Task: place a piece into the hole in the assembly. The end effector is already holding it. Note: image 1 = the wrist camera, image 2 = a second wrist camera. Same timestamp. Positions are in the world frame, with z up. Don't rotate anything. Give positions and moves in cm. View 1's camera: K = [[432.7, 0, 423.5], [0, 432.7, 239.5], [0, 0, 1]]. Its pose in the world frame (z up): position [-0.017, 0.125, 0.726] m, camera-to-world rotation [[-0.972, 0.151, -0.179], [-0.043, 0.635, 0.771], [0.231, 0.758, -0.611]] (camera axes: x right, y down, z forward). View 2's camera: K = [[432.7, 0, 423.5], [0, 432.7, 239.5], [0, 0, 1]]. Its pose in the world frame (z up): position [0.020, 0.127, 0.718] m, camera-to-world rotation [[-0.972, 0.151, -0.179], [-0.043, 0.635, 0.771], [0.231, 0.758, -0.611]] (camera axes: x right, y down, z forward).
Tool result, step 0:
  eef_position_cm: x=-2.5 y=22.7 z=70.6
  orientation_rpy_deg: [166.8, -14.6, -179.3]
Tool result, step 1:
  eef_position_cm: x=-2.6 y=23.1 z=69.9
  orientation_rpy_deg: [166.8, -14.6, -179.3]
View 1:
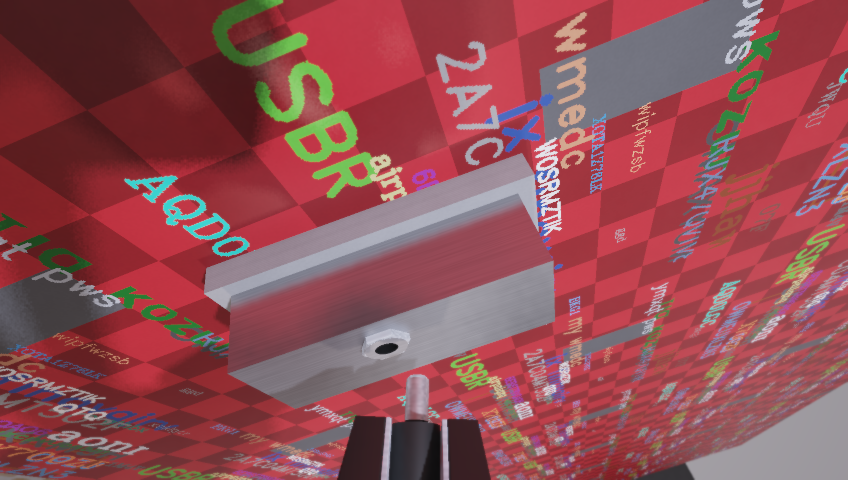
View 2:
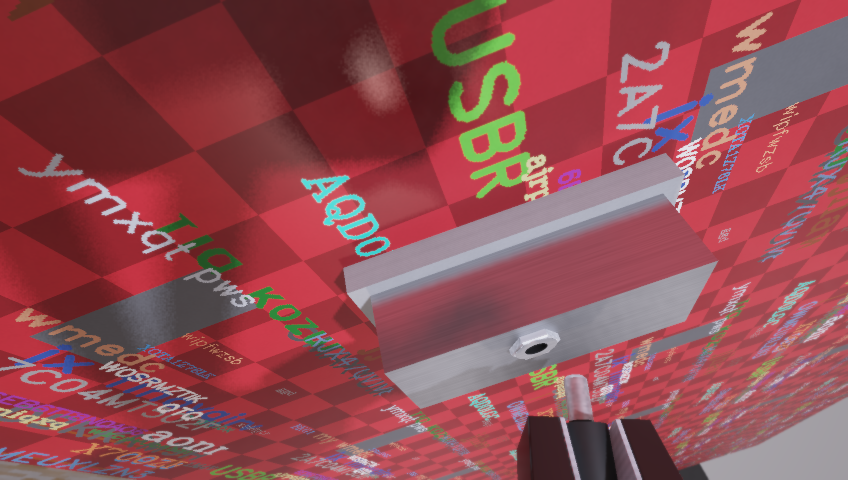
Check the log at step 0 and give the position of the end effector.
x=-2.5 y=22.7 z=70.6
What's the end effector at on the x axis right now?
-2.6
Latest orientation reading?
[166.8, -14.6, -179.3]
